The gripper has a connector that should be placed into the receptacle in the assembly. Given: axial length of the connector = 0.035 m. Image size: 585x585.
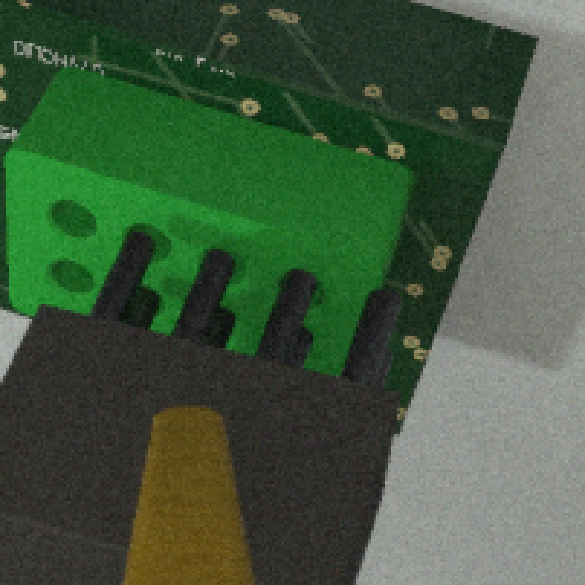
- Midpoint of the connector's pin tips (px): (260, 298)
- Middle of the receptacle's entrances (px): (181, 286)
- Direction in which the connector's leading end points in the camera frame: [0.32, -0.83, 0.45]
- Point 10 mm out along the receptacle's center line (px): (149, 354)
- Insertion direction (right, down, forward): [0.32, -0.78, 0.54]
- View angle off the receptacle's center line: 46.6°
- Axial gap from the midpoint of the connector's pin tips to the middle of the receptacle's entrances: 3 mm
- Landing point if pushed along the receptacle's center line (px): (268, 278)
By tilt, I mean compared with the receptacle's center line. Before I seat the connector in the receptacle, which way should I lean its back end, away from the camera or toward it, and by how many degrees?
Toward the camera, by 5.9 degrees.
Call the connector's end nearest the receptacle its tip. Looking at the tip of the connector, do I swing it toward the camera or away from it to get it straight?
Away
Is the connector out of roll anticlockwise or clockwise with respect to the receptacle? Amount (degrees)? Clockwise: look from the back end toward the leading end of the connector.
Anticlockwise, 5.8°
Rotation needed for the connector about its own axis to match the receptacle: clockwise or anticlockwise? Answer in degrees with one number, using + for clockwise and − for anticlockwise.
5.8
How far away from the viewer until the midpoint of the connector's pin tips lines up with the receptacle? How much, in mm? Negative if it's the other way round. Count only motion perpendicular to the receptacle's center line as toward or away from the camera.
6
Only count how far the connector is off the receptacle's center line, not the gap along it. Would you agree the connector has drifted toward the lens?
Yes
